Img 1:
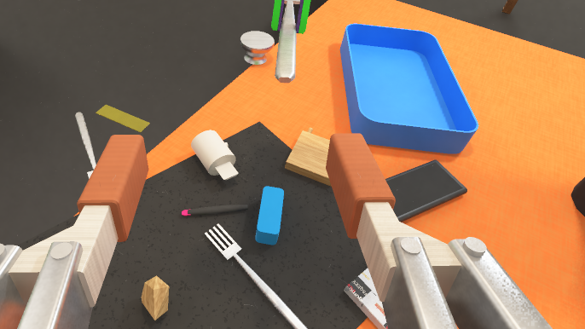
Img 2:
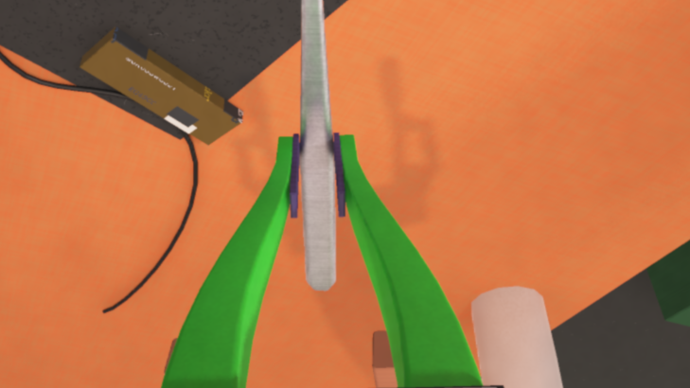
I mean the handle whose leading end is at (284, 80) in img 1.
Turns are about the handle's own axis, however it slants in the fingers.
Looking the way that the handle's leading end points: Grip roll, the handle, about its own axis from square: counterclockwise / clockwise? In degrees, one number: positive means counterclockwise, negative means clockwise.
-5
